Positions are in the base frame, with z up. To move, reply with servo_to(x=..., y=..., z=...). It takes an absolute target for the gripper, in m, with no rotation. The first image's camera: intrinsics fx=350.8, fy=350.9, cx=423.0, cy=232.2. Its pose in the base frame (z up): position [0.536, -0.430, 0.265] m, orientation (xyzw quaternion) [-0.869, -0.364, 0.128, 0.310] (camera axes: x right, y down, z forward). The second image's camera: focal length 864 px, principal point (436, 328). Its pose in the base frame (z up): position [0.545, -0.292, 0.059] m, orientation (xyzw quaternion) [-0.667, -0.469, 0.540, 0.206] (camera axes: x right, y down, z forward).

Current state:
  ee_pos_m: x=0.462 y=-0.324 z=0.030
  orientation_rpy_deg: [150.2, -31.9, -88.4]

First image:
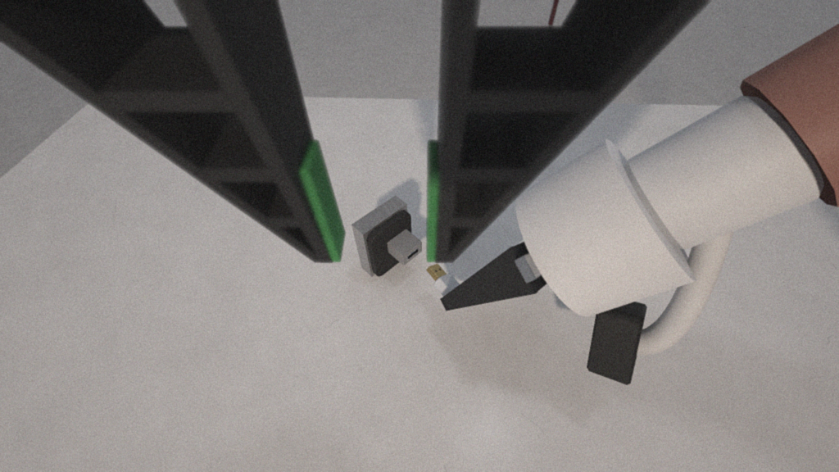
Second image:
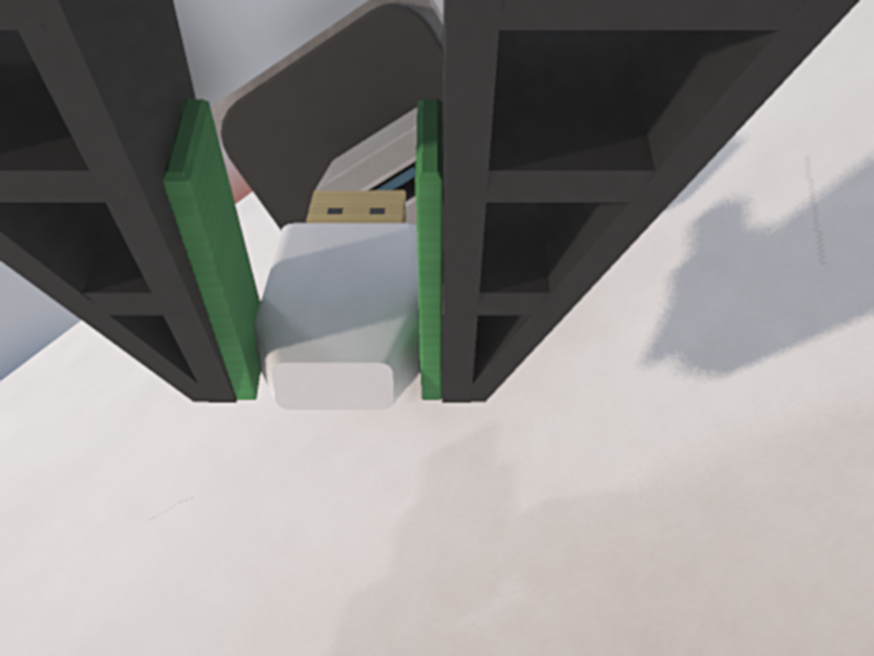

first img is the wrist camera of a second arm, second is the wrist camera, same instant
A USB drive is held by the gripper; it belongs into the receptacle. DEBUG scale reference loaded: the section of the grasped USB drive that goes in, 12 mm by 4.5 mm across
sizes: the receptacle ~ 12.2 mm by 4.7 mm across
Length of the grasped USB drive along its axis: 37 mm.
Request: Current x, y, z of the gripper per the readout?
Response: x=0.462 y=-0.324 z=0.030

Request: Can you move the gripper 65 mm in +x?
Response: servo_to(x=0.527, y=-0.324, z=0.030)
